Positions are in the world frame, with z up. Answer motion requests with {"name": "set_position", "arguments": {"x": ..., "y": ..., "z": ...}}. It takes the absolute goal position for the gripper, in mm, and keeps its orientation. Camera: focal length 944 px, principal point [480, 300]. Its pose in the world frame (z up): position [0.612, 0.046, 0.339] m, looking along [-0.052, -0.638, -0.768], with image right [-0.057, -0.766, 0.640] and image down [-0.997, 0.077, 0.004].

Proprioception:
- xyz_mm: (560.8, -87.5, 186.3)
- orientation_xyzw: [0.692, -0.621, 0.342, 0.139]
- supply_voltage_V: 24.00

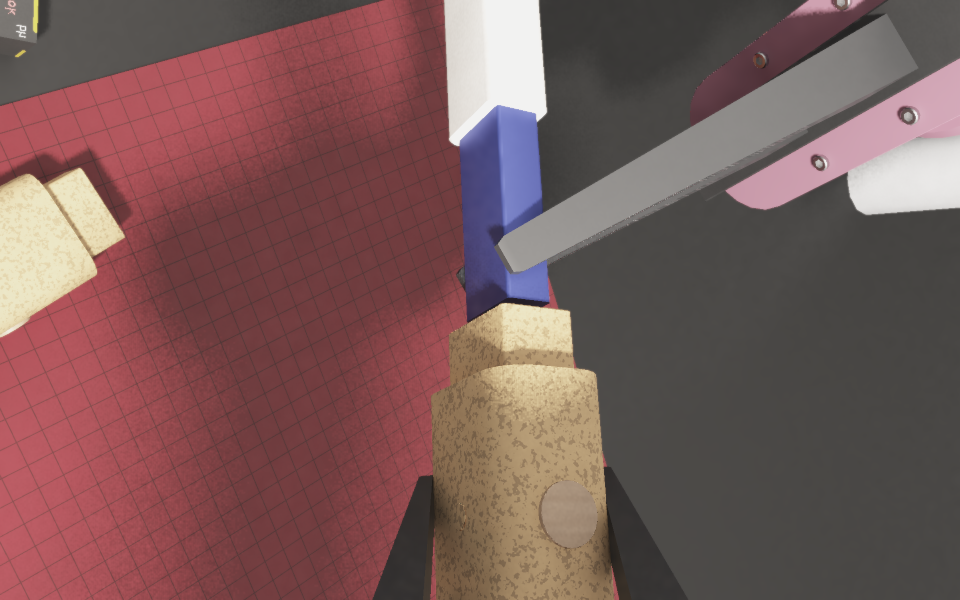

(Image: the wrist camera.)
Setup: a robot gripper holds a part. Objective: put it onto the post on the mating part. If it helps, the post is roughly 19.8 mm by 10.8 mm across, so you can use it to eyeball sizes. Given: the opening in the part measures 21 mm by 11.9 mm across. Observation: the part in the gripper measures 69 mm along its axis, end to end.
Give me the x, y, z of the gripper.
(560.8, -87.5, 186.3)
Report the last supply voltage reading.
24.00 V
